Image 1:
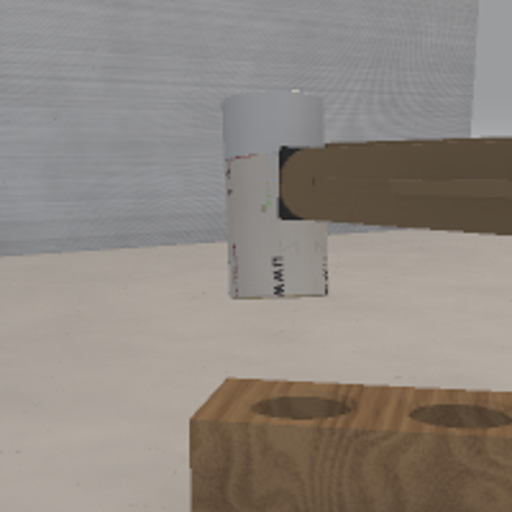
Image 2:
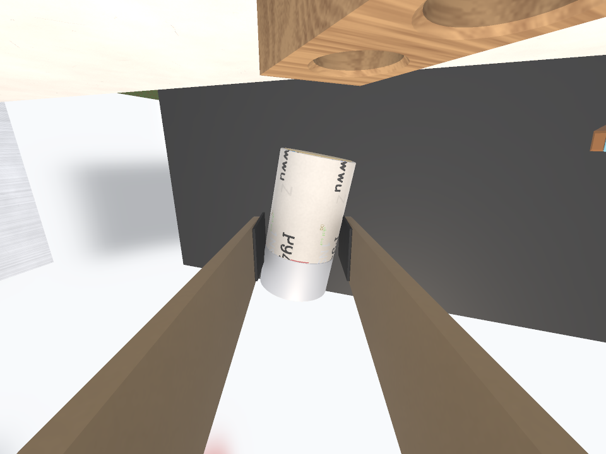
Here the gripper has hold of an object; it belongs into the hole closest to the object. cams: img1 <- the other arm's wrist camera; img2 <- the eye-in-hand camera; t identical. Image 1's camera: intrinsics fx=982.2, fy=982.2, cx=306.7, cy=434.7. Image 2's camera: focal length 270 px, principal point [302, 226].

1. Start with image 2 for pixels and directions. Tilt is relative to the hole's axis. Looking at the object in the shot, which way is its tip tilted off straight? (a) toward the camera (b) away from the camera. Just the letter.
b
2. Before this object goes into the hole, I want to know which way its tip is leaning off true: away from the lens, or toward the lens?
Away from the lens
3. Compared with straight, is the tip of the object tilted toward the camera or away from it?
The tip is tilted 2° away from the camera.
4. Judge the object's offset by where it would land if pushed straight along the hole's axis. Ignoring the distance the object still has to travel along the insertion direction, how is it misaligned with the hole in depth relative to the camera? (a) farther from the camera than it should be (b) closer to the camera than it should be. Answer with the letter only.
a
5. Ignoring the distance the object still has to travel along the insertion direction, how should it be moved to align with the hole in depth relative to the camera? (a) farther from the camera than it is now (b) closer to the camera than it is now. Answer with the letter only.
b
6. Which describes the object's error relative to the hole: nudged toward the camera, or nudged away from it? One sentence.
It's nudged away from the camera.
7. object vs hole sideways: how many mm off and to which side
11.2 mm, left
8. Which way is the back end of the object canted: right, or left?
It's canted left.
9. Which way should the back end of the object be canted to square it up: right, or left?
It should be canted right.
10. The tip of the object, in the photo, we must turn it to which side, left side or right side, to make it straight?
left
